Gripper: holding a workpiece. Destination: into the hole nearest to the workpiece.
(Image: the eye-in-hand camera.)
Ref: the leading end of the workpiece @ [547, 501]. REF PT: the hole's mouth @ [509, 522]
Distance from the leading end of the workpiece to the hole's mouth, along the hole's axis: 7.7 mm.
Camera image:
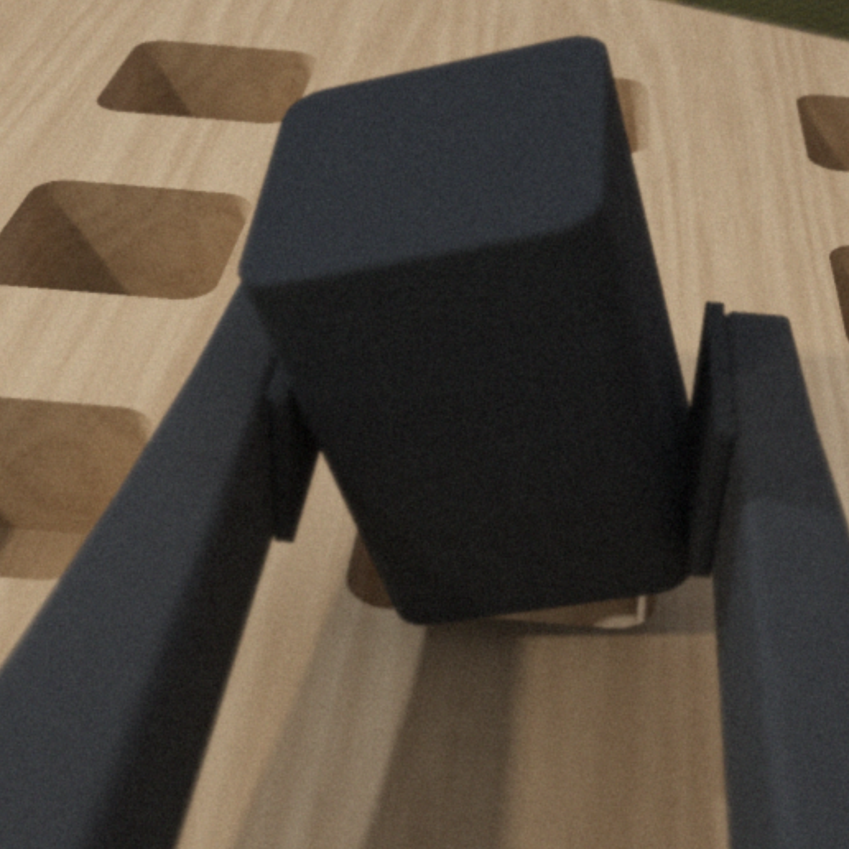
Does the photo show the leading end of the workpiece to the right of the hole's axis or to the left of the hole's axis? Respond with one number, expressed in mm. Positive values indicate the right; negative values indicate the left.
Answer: 4

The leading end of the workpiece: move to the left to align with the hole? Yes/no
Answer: yes

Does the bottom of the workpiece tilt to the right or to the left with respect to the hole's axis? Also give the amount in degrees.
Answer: right, 17 degrees

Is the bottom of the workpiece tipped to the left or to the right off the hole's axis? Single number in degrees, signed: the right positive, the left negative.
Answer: 17

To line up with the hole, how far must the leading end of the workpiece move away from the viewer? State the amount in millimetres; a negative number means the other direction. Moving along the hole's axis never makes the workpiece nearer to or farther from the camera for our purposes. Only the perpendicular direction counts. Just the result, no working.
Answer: 6

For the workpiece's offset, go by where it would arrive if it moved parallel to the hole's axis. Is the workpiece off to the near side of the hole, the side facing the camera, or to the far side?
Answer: near

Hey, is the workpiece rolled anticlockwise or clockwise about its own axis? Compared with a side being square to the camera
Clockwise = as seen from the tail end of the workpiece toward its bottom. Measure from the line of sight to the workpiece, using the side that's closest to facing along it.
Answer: clockwise

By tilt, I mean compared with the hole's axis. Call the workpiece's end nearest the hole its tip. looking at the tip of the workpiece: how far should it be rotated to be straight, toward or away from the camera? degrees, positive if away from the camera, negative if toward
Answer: -8°
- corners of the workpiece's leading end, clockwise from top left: [419, 427], [688, 382], [698, 590], [391, 632]
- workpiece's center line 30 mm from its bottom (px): [461, 247]
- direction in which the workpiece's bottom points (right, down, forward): [0.24, 0.68, 0.69]
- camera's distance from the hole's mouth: 15.7 cm
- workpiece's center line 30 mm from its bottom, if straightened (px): [571, 216]
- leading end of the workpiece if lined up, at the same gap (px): [513, 460]
